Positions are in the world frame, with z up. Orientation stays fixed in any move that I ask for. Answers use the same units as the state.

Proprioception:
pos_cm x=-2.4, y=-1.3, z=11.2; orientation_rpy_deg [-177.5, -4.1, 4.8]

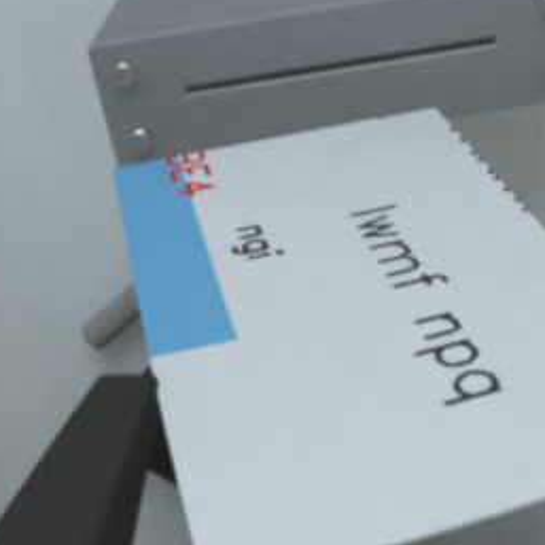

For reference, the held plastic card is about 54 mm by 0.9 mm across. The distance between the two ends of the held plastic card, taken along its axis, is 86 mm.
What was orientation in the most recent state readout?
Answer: [-177.5, -4.1, 4.8]
